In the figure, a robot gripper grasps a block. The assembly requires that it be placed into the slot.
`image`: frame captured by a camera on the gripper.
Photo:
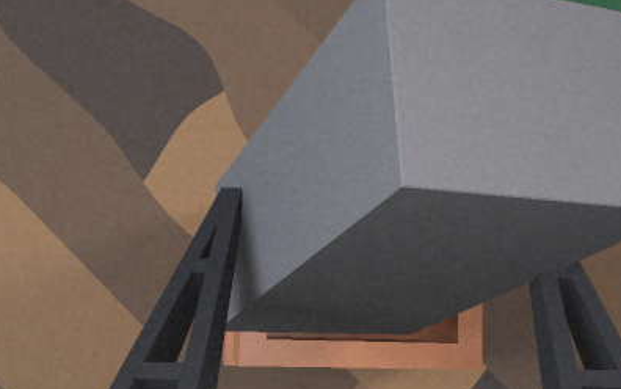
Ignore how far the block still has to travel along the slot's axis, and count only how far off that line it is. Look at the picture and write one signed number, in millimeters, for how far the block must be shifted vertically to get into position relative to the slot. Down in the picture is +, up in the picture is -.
+1.2 mm
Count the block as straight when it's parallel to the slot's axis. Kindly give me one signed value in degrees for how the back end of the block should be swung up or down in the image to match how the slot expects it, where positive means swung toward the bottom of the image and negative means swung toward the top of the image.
+12°
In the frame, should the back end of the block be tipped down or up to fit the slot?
down
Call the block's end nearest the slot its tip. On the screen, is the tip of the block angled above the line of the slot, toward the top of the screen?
No
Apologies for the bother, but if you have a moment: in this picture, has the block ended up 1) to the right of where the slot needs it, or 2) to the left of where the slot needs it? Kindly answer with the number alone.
2
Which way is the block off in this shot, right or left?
It's off to the left.
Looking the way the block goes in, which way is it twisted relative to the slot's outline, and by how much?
Counterclockwise, 2°
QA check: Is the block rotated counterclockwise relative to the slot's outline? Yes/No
Yes
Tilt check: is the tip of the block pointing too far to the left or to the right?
left
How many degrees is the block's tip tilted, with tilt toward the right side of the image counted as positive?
-13°
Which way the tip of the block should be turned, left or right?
It should be turned to the right.
